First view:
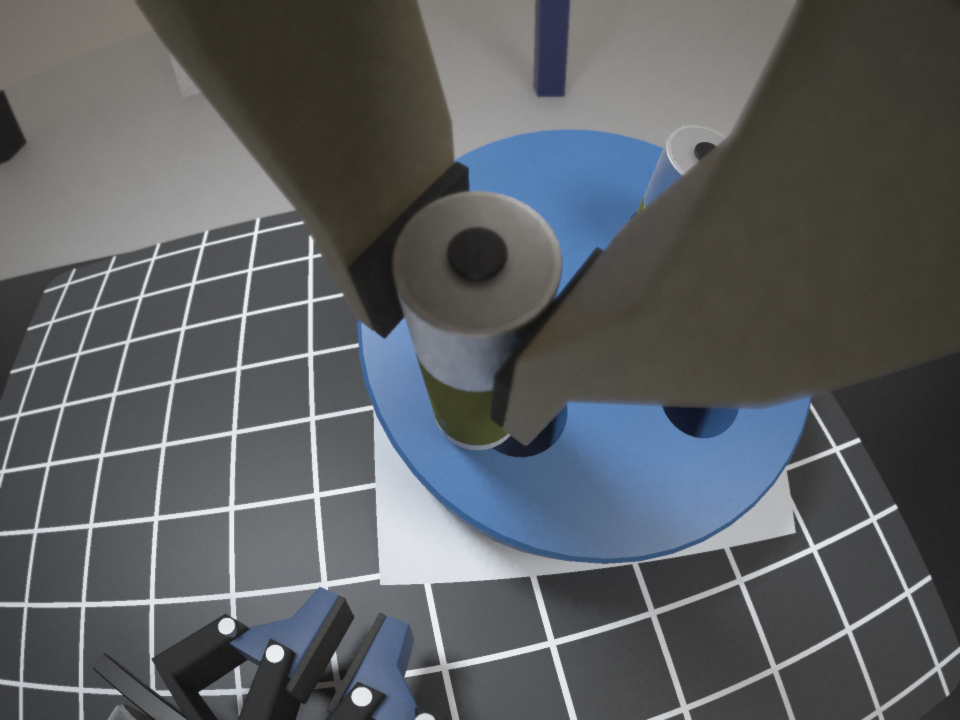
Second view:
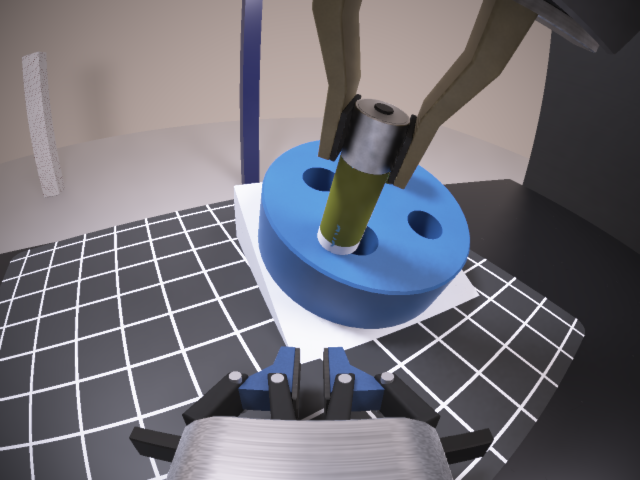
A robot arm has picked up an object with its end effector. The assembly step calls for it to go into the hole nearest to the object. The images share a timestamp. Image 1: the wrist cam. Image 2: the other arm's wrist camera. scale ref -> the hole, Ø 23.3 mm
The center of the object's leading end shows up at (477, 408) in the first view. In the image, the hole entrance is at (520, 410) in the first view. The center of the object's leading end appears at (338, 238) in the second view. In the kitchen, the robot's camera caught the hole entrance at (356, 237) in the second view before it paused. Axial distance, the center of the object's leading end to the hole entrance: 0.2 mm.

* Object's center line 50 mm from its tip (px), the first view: (477, 323)
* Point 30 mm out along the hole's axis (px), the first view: (531, 370)
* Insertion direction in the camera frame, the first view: [0.00, 0.34, 0.94]
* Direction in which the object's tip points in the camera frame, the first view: [0.00, 0.35, 0.94]
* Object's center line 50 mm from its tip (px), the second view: (368, 154)
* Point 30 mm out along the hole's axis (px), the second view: (375, 193)
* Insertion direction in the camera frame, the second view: [-0.19, 0.66, 0.73]
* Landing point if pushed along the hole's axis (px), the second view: (337, 239)
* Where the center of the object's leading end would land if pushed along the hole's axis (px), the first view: (477, 408)
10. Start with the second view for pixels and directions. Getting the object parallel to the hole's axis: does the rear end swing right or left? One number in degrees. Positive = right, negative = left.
0.0
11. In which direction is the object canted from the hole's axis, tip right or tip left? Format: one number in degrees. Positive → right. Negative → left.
0.0
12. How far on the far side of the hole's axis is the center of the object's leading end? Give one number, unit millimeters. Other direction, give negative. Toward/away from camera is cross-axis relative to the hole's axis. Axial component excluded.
-6.0
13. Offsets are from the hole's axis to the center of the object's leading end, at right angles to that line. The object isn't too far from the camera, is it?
No, it isn't.
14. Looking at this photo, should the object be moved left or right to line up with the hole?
It should be moved right.
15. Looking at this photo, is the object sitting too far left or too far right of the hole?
It's sitting too far left.
